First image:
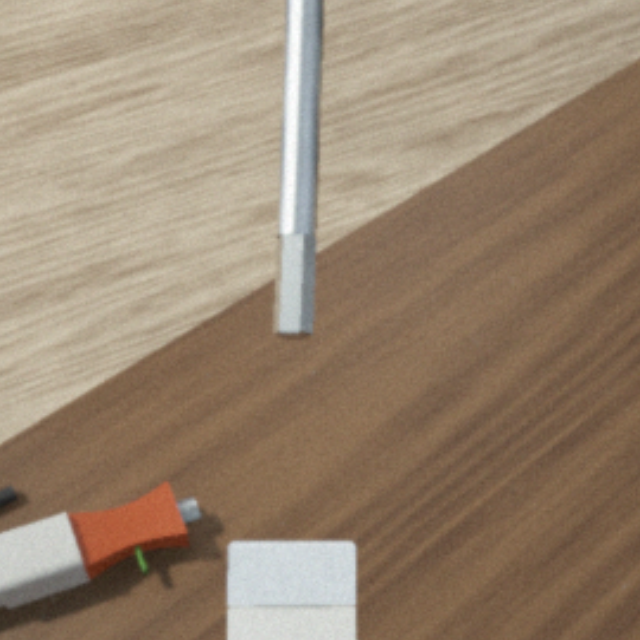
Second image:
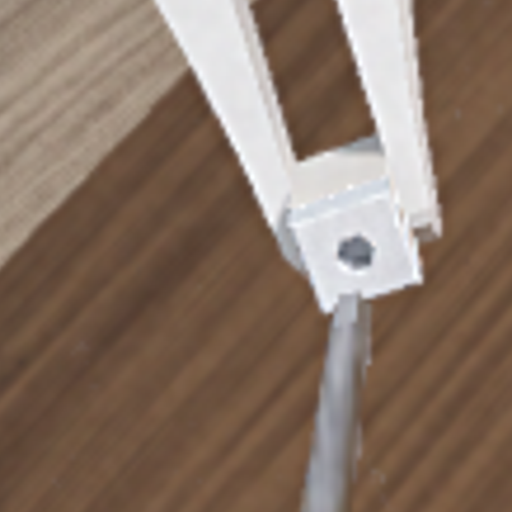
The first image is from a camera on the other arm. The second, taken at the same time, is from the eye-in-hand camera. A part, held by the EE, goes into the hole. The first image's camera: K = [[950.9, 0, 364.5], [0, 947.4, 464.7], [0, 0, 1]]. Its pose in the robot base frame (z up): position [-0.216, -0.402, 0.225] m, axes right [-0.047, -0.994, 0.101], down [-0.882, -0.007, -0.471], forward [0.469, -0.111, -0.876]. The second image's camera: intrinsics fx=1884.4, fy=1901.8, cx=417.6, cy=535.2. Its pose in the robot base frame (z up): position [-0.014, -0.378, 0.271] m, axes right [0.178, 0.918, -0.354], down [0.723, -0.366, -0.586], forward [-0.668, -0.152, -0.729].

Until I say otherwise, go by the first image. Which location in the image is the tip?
(292, 336)
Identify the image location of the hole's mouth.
(294, 544)
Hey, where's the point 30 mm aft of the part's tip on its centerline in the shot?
(303, 49)
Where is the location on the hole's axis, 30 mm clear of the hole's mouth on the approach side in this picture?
(294, 253)
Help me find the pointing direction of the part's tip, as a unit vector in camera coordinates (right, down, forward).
[-0.03, 1.00, -0.07]
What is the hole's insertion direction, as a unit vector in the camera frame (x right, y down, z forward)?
[0.01, 0.99, -0.12]
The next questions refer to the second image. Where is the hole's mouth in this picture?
(355, 255)
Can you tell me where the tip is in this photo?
(353, 308)
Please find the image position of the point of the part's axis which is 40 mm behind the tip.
(332, 467)
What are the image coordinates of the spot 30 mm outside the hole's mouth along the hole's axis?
(358, 358)
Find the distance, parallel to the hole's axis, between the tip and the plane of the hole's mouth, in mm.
20.8 mm
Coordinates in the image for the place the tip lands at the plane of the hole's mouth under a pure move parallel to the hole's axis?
(351, 241)
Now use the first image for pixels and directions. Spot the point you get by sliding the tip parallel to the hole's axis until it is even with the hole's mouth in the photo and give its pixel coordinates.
(292, 543)
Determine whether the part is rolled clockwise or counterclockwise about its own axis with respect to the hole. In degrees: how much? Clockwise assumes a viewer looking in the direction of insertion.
Unclear from this view: somewhere between 24.0° clockwise and 4.0° counterclockwise. I'd look again from closer, or from another side.
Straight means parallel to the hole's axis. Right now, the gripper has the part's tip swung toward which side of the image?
Left
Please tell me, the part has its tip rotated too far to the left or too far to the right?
Too far to the left.
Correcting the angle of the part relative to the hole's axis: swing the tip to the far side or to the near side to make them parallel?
Near side
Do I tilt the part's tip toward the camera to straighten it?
Yes.
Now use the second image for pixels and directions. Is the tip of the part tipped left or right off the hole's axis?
Right
